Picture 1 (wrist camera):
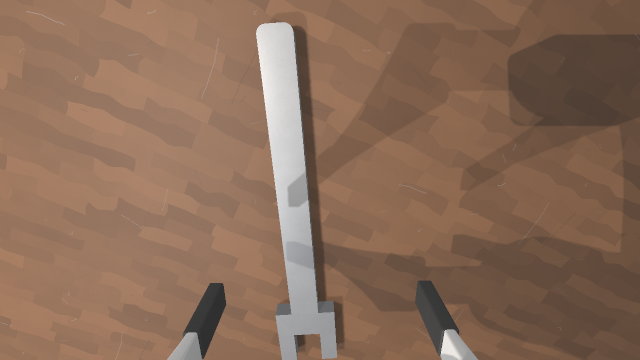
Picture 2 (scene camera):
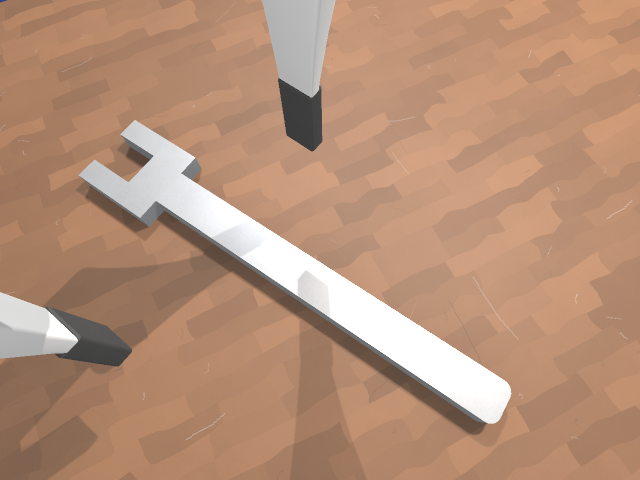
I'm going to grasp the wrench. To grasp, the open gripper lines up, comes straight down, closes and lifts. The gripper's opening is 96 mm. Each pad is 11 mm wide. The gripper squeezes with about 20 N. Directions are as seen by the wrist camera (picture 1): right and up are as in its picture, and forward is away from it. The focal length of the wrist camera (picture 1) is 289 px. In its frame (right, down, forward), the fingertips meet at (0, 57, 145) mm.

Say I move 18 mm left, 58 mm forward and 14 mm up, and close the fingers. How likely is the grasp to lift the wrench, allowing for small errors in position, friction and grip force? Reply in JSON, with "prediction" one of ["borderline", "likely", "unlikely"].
{"prediction": "borderline"}
